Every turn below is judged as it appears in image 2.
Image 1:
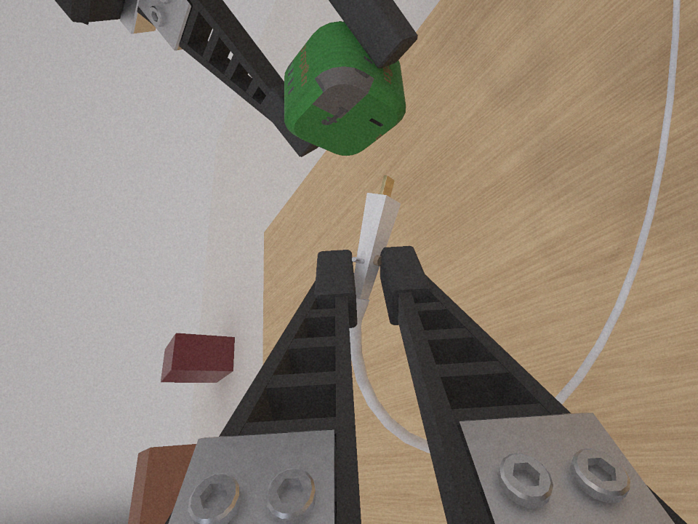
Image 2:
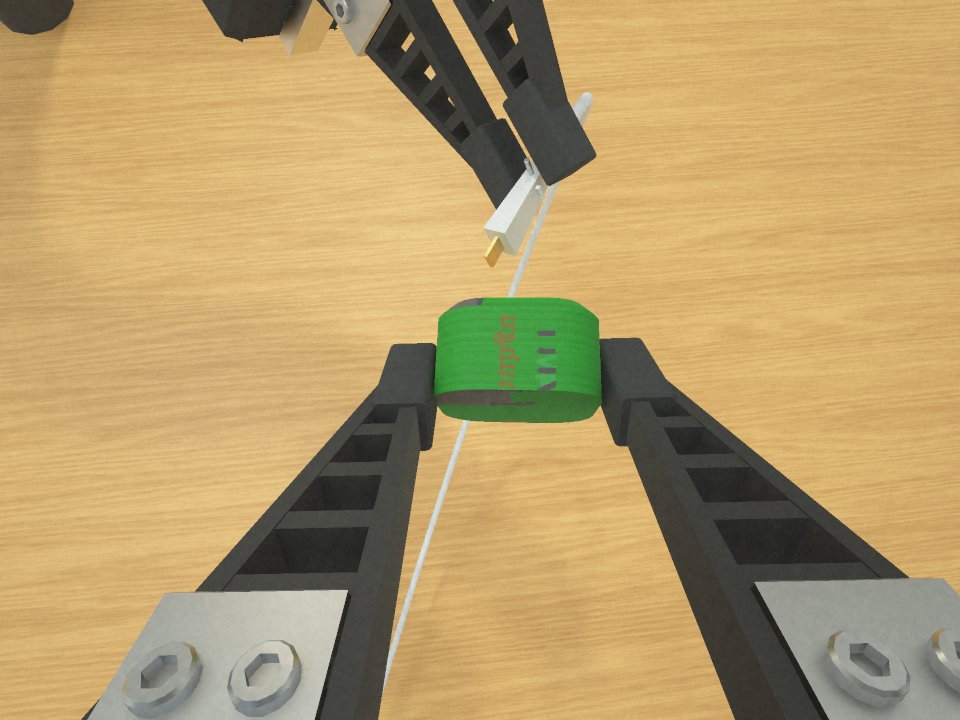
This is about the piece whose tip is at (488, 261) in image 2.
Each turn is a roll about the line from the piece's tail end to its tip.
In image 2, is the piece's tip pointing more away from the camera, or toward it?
Toward
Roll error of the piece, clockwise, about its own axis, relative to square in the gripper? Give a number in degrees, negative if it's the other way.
35.0
